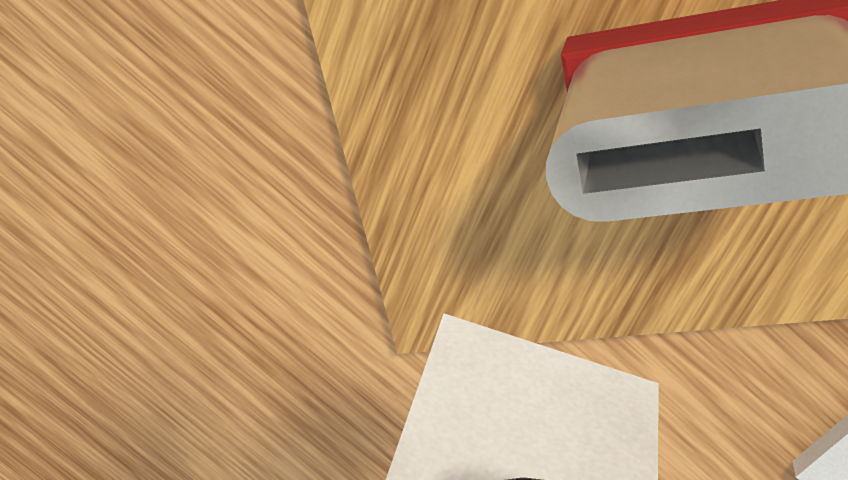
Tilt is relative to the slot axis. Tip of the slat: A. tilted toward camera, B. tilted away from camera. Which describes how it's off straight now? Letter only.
A

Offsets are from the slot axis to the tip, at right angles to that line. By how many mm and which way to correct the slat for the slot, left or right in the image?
14.8 mm right

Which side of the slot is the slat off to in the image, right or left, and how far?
Left, 14.8 mm

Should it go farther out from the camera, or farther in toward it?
Farther in toward the camera, 13.0 mm.

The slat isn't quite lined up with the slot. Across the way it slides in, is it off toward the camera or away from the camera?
away

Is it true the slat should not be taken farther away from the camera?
Yes

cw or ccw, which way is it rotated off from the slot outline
cw
